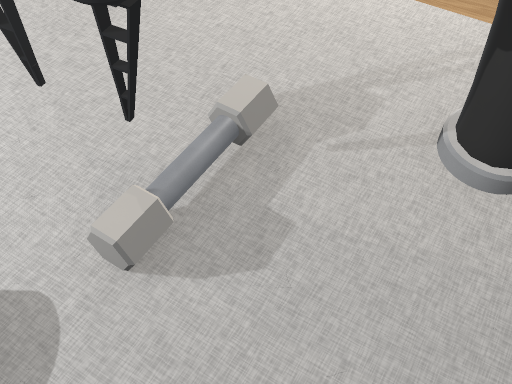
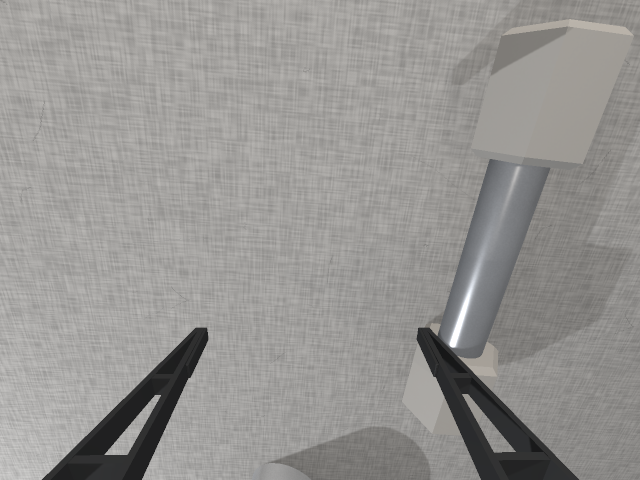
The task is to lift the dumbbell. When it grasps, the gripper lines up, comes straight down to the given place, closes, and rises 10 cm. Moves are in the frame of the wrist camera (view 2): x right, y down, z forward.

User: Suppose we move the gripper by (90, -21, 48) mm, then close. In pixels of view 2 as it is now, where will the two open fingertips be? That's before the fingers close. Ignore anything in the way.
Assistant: (406, 269) and (556, 269)

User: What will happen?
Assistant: It's held firmly, and lifts cleanly.

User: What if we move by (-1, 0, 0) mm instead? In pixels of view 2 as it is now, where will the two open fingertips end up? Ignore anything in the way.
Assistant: (204, 333) and (414, 333)
